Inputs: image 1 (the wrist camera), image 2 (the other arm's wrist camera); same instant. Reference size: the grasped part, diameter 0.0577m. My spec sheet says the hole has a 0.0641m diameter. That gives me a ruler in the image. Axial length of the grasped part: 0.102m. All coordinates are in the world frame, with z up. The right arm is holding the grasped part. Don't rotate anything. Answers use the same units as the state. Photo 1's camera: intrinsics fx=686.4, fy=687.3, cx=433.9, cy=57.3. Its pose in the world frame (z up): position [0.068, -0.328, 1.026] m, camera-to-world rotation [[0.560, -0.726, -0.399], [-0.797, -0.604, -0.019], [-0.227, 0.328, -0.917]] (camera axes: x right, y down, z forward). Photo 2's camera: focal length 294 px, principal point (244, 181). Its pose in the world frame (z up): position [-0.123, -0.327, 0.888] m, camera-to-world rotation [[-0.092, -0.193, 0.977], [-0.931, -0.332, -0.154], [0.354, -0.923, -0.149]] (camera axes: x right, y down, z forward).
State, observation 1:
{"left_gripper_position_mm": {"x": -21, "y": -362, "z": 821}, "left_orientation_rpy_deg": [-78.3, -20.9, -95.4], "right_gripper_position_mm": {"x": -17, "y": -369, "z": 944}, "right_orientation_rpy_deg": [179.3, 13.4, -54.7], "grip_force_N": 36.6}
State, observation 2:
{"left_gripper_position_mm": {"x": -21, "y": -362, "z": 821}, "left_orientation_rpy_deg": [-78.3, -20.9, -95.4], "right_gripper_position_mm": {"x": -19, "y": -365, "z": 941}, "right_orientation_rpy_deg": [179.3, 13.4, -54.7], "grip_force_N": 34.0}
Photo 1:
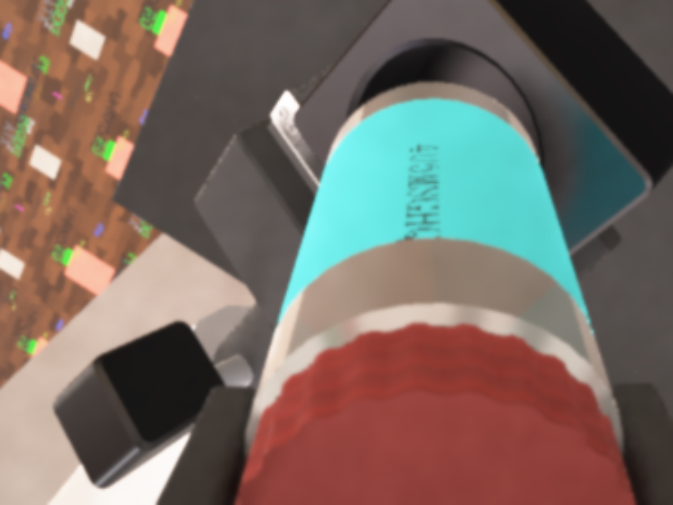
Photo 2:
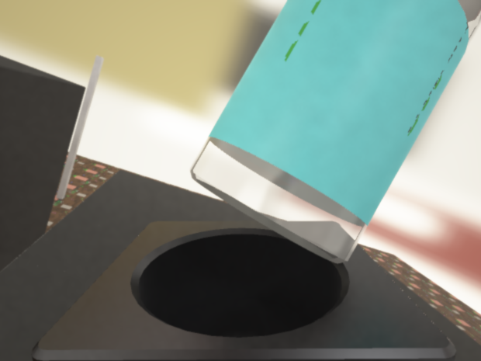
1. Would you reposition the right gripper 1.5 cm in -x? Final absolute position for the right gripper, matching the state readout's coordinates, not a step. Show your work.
Now at {"x": -19, "y": -365, "z": 941}
Move by {"x": -15, "y": 0, "z": 0}
x: -19 - 15 = -34
y: -365 + 0 = -365
z: 941 + 0 = 941
So: {"x": -34, "y": -365, "z": 941}
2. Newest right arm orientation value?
[179.3, 13.4, -54.7]
